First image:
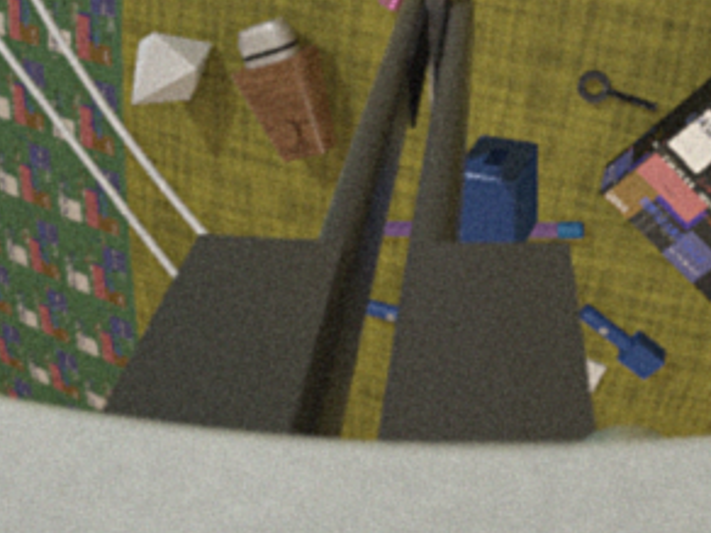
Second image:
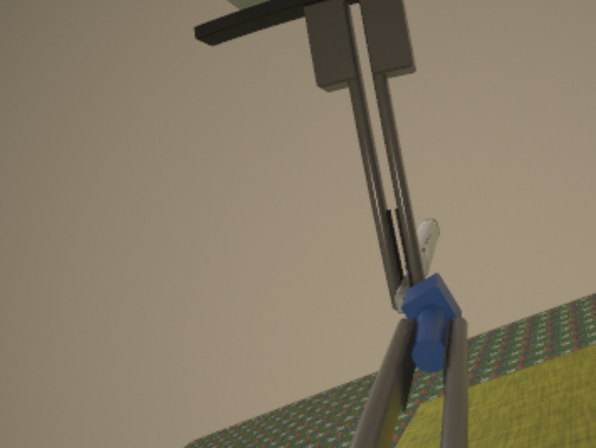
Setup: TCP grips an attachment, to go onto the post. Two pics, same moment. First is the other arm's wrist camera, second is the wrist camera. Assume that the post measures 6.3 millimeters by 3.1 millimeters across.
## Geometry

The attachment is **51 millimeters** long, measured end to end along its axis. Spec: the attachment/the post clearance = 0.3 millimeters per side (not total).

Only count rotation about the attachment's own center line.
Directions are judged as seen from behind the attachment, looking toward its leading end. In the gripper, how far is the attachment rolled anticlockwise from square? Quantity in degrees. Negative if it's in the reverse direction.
28
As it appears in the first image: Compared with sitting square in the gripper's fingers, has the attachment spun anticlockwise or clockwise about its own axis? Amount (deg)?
Clockwise, 28°
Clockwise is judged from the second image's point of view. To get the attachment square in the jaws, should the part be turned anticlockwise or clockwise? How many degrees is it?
Clockwise, 28°
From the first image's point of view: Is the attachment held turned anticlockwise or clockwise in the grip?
Clockwise
